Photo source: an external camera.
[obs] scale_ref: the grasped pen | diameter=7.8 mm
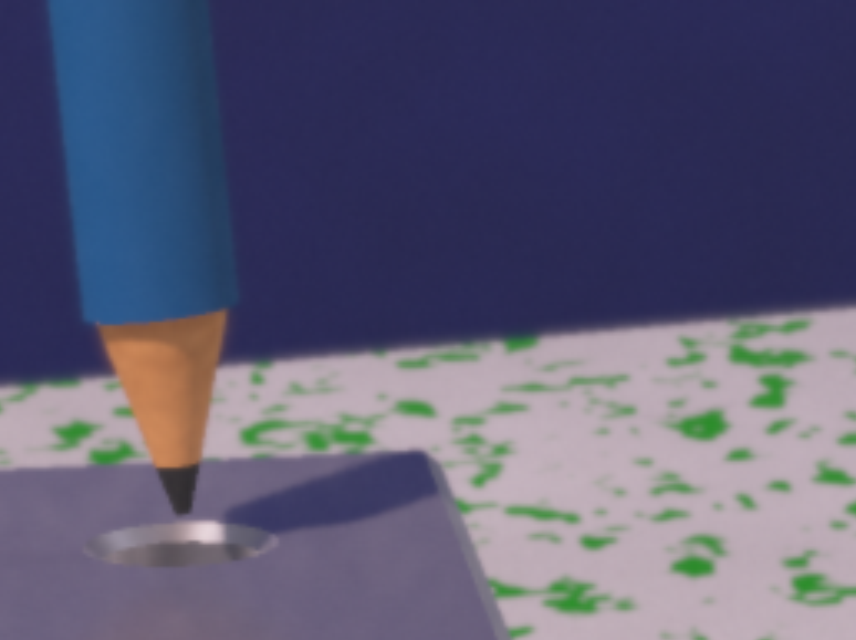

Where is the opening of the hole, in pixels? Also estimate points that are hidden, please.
(180, 544)
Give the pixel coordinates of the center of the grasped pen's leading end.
(183, 513)
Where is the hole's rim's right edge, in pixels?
(261, 541)
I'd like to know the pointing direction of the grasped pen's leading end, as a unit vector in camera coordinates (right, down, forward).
[0.12, 0.96, 0.25]
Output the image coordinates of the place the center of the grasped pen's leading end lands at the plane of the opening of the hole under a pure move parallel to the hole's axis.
(184, 550)
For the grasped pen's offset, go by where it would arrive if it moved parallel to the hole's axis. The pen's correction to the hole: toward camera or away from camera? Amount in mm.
Away from camera, 1.4 mm.
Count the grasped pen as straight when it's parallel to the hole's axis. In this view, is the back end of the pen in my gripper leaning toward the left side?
Yes
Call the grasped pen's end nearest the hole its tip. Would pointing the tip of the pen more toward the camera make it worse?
Yes
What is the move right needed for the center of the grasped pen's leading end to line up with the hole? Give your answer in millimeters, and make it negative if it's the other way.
-0.2
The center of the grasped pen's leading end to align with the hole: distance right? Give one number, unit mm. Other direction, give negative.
-0.2
